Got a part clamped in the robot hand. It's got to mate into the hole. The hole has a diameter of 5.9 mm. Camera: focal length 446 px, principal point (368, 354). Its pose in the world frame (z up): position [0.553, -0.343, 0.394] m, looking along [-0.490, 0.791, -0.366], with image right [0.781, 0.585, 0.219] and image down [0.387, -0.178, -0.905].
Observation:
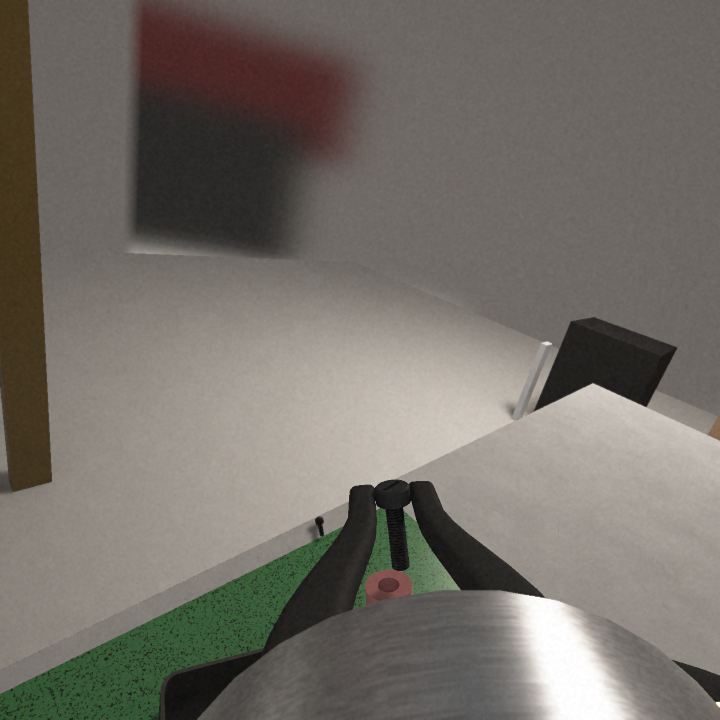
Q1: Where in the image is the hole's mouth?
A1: (388, 584)
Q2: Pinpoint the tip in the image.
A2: (400, 566)
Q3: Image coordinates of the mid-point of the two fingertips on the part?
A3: (391, 488)
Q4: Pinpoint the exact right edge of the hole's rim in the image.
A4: (399, 584)
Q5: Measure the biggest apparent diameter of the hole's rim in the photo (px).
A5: 22 px
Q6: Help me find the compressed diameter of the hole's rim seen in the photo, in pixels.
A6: 15 px
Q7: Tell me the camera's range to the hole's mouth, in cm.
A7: 13.6 cm
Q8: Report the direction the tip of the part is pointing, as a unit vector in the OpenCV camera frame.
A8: [0.12, 0.99, 0.10]
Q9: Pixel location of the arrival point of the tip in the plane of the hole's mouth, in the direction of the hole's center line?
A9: (401, 578)
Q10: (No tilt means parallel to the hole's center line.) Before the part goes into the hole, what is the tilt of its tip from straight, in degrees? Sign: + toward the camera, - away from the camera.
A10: +4°
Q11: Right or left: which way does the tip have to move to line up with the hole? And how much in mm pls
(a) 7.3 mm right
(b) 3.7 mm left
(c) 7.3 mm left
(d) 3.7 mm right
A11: b
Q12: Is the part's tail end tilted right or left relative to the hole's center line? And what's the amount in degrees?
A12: Left, 3°
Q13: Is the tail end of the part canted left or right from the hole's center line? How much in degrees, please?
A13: Left, 3°
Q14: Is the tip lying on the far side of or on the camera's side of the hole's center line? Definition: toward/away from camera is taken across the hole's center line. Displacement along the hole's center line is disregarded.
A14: Far side
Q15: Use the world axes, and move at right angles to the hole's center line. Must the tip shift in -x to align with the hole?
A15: Yes
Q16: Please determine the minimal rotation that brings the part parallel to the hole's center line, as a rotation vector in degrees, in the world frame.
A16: [2, 5, 1]
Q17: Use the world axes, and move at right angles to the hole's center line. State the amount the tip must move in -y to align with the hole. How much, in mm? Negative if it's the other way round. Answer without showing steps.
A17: 4.0
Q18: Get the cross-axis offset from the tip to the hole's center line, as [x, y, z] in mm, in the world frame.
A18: [-1.6, -4.0, -0.6]
